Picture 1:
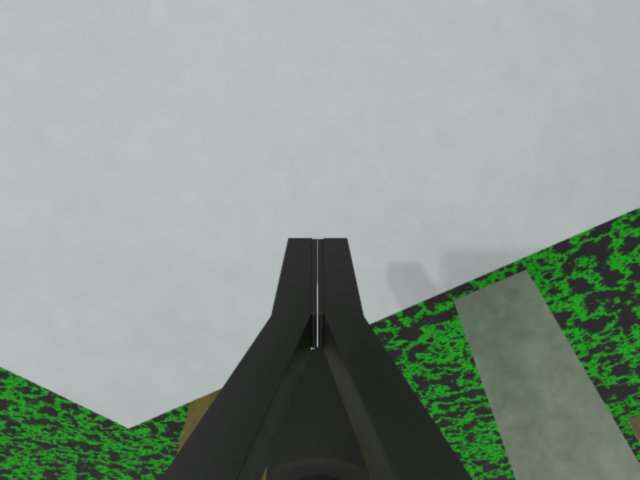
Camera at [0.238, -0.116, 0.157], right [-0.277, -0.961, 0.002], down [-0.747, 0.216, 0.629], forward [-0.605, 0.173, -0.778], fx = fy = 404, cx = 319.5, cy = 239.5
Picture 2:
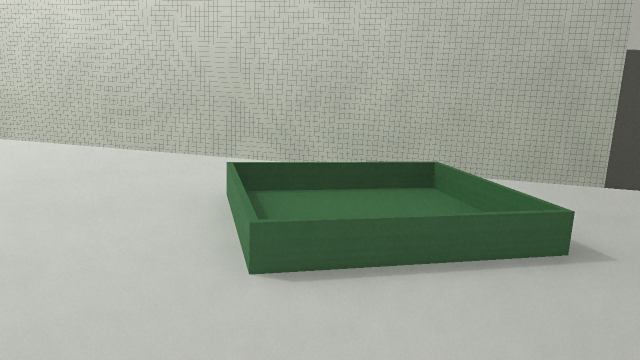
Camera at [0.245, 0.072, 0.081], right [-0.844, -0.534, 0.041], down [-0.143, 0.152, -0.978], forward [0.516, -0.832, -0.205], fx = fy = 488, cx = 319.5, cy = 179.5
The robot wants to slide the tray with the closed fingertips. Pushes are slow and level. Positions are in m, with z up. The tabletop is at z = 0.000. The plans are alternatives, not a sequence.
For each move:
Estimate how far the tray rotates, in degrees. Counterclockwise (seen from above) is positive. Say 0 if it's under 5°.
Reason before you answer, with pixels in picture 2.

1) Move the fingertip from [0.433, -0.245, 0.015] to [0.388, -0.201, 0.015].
Center of mass: [370, 210]
Path: [330, 166] to [355, 184]
The line of the push goes through the center of mass.
That leaves almost no lever to turn it.
Answer: 0

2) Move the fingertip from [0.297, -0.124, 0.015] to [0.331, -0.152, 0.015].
Center of mass: [370, 210]
Path: [460, 245] to [408, 216]
The line of the push goes through the center of mass.
That leaves almost no lever to turn it.
Answer: 0

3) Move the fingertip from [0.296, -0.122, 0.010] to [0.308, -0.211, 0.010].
Center of mass: [370, 210]
Path: [460, 259] to [485, 210]
Looking along the push, its line passes 0.062 m right of the center of mass.
Pushing on the right turns it counterclockwise.
Answer: 31
